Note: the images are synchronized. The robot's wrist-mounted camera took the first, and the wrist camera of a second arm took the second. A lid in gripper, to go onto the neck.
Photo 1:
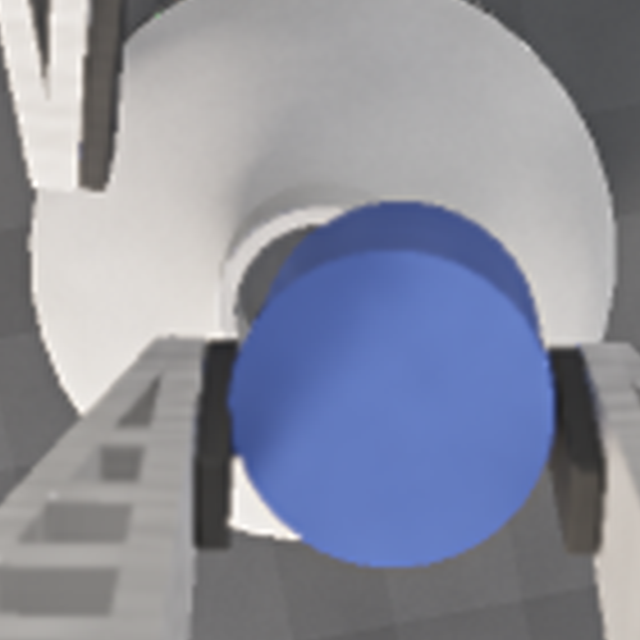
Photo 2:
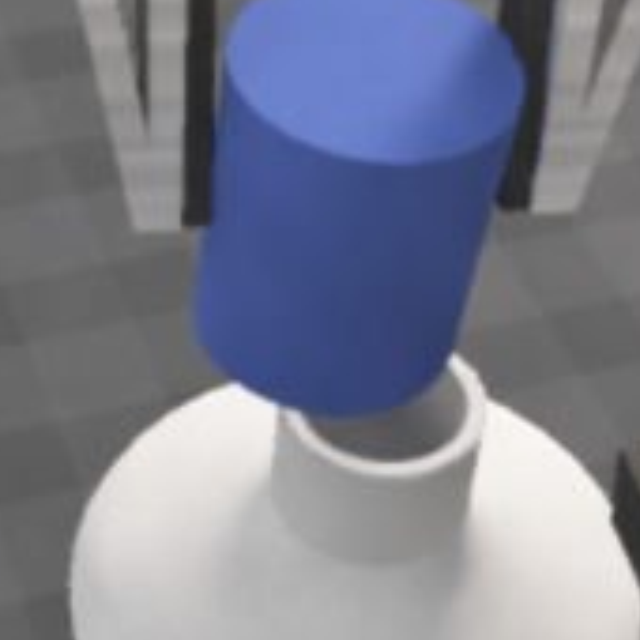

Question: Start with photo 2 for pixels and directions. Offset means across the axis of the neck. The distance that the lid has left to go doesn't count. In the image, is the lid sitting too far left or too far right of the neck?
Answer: Left

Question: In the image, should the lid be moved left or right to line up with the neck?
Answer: Right

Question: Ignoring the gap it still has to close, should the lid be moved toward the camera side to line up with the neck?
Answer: No

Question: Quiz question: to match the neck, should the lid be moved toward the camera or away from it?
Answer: Away from it

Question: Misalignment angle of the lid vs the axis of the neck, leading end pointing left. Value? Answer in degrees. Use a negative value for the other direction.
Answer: 4
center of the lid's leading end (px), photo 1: (401, 338)
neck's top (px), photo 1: (324, 312)
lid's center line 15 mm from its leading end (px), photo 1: (395, 376)
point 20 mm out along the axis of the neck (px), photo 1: (325, 366)
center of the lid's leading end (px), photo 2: (323, 321)
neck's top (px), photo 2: (382, 399)
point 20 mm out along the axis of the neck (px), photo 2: (408, 223)
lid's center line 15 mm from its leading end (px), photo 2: (351, 183)
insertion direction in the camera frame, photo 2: [-0.02, 0.65, 0.76]
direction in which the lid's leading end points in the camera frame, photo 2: [-0.09, 0.63, 0.77]
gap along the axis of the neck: 10 mm
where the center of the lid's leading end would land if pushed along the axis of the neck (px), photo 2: (314, 403)
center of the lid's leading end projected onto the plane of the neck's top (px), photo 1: (396, 313)

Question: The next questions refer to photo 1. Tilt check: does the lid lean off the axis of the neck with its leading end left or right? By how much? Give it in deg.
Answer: 4° right

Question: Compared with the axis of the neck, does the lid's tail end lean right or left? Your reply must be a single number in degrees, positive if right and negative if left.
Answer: -4
